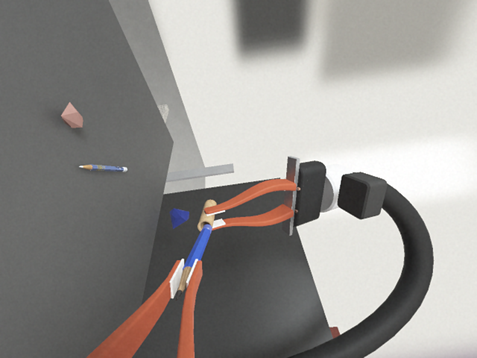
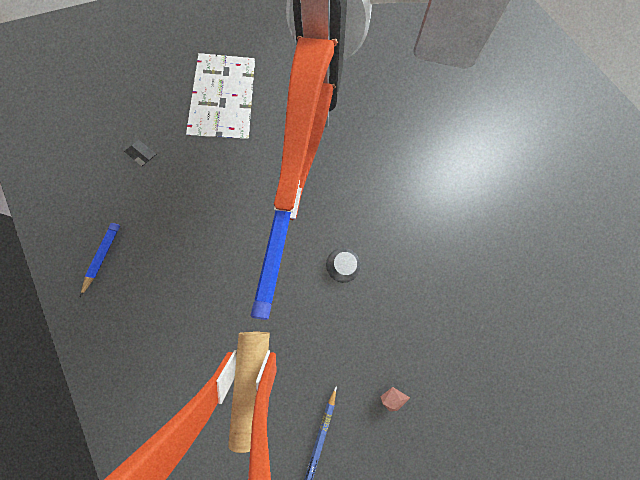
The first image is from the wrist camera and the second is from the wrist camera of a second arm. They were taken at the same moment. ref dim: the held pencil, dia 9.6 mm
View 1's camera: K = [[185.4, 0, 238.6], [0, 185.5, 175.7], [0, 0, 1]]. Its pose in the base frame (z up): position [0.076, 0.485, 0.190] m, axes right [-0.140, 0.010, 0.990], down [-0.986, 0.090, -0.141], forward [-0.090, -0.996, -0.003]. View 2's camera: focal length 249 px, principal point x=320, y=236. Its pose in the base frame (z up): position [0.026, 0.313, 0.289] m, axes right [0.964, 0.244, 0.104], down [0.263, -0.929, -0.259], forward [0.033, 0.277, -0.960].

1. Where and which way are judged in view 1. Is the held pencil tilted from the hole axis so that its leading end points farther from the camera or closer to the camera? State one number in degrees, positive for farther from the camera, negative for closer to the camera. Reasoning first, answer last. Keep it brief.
If it were straight, the held pencil would be seen about 35° from end-on
It's seen about 29° from end-on
Its tail end leans 35 - 29 = 6° closer to the camera, so its leading end points farther from the camera
Answer: 6

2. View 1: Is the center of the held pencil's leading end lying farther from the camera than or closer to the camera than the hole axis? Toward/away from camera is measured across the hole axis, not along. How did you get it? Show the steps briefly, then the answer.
View 1: leading end at x=207, y=228, hole at x=205, y=226
View 2: leading end at x=259, y=318, hole at x=254, y=333
Let g be the gap along the axis, d the offset away from view 1's camera, and s the offset to the right in view 1
s ≈ 3.0 mm
In view 1 it looks 0.9 mm out along the axis: 0.57 g + 0.82 d - 0.01 s = 0.9
In view 2 it looks 6.8 mm out along the axis: 1.0 g + 0.04 d - 0.08 s = 6.8
Solving: g = 7.2 mm, d = -3.9 mm
Answer: closer

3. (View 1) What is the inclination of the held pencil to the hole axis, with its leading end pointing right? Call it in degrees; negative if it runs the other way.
5

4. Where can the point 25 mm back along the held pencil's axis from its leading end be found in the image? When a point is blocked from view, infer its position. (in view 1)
x=202, y=241

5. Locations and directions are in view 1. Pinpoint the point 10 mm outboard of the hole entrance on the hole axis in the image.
x=203, y=232

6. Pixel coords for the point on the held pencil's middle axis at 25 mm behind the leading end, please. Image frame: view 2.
x=269, y=271

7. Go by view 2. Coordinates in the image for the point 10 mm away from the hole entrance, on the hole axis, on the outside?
x=255, y=313

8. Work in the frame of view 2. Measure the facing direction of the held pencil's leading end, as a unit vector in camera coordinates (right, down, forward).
[-0.15, 0.93, -0.33]

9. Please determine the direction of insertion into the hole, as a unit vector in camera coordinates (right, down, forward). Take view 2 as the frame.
[-0.01, 0.96, -0.28]

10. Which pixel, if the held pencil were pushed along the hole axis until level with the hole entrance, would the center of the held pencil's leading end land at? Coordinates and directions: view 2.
x=258, y=333

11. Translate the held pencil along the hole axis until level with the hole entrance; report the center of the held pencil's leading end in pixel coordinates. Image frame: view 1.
x=208, y=224
